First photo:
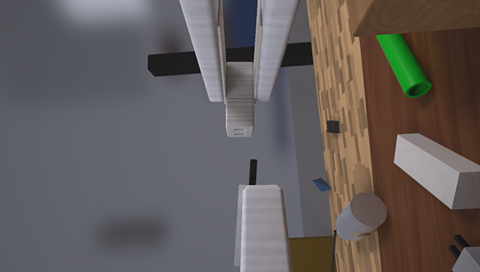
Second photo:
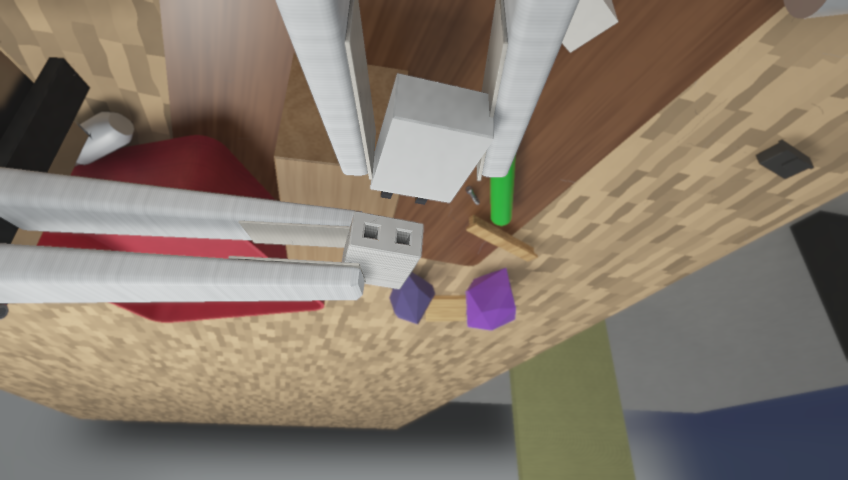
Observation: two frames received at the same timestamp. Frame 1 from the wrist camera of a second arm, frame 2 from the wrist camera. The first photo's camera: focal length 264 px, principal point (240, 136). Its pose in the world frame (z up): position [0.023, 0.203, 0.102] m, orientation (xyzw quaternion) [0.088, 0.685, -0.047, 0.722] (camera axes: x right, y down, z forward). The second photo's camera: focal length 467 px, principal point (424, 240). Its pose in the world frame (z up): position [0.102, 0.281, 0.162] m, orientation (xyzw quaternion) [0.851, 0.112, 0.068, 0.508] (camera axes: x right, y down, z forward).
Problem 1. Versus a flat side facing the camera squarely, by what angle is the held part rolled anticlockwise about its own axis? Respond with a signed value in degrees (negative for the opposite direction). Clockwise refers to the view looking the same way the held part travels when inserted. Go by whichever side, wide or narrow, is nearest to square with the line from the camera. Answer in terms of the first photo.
-1
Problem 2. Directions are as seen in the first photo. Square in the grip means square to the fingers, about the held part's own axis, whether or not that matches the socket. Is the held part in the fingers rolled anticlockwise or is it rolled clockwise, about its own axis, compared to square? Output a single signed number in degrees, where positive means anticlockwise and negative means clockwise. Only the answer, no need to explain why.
-3
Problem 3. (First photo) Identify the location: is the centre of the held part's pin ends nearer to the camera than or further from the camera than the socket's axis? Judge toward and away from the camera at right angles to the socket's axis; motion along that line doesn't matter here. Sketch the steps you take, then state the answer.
The first photo: leading end at (253, 160), socket at (240, 132)
The second photo: leading end at (403, 196), socket at (387, 233)
Let g be the gap along the axis, d the offset away from the first photo's camera, and s the offset to the right in the first photo
s ≈ 4.9 mm
In the first photo it looks 10.3 mm out along the axis: 0.98 g + 0.2 d - 0.01 s = 10.3
In the second photo it looks -0.4 mm across the axis (right is positive): 0.95 d - 0.3 s = -0.4
Solving: g = 10.3 mm, d = 1.1 mm
=> Further
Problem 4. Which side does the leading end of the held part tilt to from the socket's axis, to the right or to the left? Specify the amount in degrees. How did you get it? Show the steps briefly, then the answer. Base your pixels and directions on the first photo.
Leading end at (253, 160)
10 mm back along its center line: (252, 188)
If it were straight, that would be at (253, 188)
The difference has a component of 1.7 px to the left
At about 2.78 px/mm, that's 1.7 / 2.78 = 0.6 mm
Its tail end leans asin(0.6 / 10) = 3° that way, so its leading end points to the right
=> 3° right
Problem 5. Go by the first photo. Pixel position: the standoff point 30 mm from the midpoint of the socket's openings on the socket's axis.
(240, 216)
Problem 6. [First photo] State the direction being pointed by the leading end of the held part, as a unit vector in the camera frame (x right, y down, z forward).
[0.06, -0.98, 0.20]
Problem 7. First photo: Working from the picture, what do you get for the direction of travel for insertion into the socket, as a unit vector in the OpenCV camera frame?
[0.00, -0.98, 0.19]
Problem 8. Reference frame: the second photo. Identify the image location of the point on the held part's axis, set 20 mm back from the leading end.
(424, 150)
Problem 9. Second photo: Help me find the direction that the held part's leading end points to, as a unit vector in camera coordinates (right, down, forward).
[-0.25, 0.35, 0.90]
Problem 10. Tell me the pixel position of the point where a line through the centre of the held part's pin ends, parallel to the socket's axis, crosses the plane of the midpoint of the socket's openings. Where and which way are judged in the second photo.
(393, 216)
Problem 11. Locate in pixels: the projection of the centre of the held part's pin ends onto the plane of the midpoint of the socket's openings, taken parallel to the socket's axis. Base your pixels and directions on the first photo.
(253, 133)
